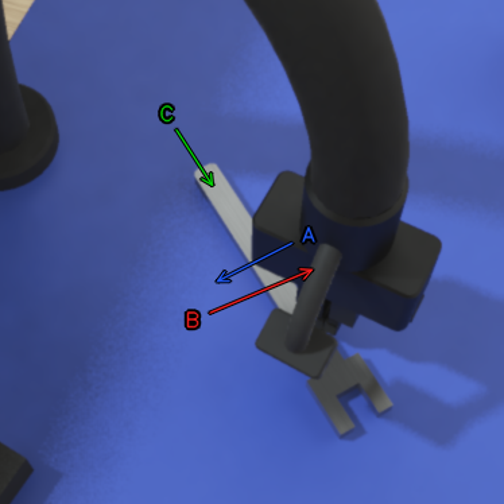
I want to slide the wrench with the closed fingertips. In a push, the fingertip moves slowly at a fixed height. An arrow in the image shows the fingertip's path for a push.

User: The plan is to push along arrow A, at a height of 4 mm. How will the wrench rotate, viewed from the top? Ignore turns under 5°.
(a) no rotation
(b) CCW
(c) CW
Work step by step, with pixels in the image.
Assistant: The push goes from (292, 243) to (217, 281).
In the image, it goes mostly left.
The center of mass is at (287, 300).
The push's line passes above the center of mass.
Pushing left, above the center of mass, turns it counterclockwise.
Answer: b
